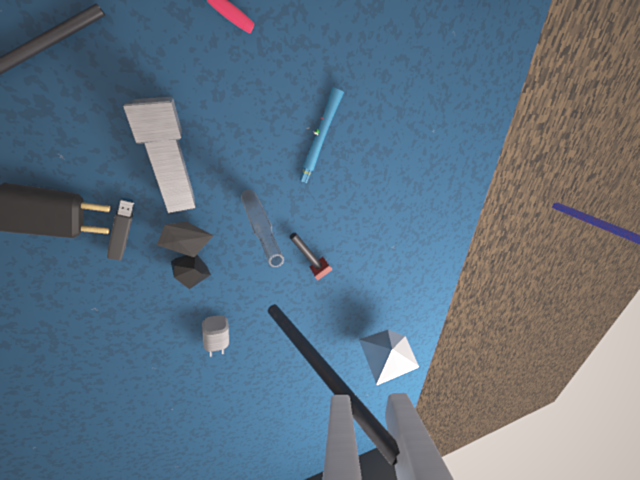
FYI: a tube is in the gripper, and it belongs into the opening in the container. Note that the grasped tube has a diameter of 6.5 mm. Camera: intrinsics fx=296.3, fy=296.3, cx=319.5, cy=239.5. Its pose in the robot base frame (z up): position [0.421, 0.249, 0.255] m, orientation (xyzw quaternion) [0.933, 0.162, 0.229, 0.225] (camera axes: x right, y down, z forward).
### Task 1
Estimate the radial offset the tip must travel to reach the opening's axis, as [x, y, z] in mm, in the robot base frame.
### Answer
[4.6, 13.7, 0.0]
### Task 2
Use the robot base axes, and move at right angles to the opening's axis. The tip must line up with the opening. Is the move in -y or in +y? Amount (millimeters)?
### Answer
14 mm +y
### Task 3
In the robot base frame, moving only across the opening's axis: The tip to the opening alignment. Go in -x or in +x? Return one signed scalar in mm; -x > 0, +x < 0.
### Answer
-5
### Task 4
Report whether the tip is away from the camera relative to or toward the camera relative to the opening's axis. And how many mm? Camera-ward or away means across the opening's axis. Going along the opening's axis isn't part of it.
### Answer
8 mm away
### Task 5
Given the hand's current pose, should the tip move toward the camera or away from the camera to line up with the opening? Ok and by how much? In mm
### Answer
8 mm toward
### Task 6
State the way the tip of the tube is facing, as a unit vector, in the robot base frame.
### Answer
[-0.21, -0.15, -0.97]
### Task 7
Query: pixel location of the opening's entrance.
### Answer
x=276, y=260
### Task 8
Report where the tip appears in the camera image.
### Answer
x=272, y=309
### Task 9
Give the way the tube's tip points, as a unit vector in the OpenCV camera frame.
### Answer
[-0.58, -0.39, 0.71]
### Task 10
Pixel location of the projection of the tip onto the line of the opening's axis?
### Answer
x=289, y=290
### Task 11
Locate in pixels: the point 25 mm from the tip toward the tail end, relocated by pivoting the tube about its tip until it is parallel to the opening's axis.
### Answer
x=284, y=344
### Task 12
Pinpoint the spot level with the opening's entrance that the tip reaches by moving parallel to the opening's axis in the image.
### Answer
x=262, y=277
